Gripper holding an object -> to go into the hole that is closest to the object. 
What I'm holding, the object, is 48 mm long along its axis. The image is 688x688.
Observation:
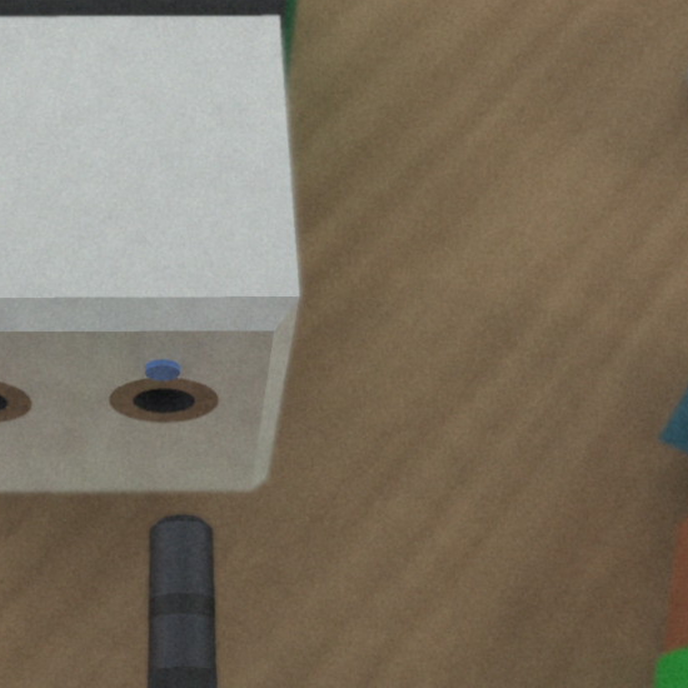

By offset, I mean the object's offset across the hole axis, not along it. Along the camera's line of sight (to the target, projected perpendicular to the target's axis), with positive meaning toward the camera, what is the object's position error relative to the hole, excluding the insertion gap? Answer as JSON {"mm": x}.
{"mm": 2.7}
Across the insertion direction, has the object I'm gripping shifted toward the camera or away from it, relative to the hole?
It has shifted toward the camera.
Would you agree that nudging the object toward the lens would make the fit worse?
Yes
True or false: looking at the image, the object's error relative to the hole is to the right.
True
